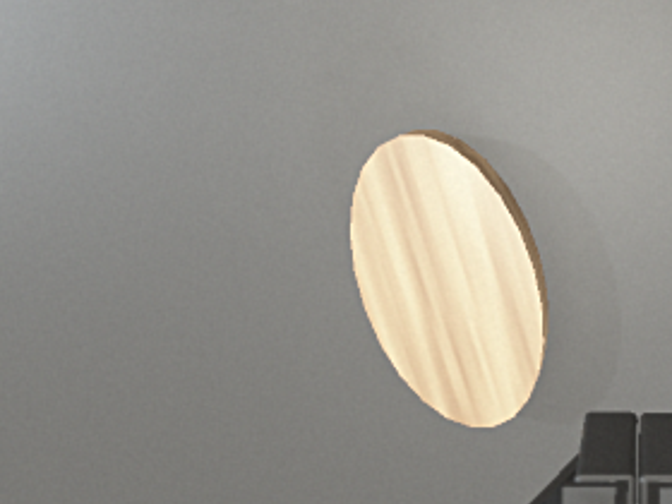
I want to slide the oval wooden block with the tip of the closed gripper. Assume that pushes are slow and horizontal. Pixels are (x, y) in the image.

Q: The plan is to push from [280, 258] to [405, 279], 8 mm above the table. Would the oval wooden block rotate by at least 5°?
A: No.
